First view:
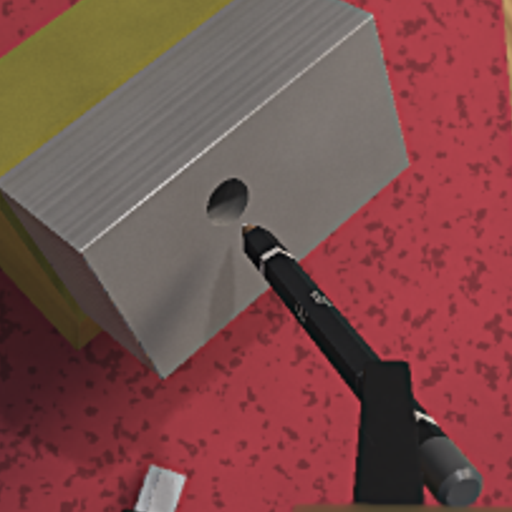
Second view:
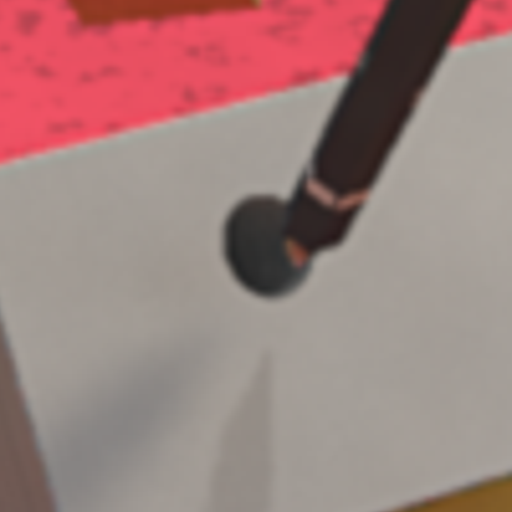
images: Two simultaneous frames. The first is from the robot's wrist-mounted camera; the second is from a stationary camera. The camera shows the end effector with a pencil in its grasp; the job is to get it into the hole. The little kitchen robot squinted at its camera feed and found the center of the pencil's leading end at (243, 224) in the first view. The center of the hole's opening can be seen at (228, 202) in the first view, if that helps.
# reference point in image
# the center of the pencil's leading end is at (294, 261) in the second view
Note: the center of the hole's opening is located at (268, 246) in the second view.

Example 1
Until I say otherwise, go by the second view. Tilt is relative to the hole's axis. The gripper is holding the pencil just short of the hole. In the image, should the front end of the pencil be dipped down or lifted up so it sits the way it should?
up
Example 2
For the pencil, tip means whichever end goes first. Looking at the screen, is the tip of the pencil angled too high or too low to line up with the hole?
Too low
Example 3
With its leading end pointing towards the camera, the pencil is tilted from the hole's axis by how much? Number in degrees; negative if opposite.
-15
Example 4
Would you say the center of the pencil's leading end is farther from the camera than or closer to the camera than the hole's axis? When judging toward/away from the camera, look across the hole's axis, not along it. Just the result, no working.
closer
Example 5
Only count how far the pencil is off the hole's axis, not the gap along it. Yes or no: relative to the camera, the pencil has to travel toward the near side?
No
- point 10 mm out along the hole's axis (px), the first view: (255, 220)
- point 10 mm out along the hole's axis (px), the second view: (317, 228)
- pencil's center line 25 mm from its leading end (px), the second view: (343, 168)
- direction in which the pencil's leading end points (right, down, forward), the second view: [-0.08, 0.37, 0.92]
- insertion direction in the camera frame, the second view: [-0.42, 0.18, 0.89]
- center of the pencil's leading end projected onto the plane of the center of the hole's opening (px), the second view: (265, 271)
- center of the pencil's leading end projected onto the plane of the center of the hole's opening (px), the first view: (227, 213)
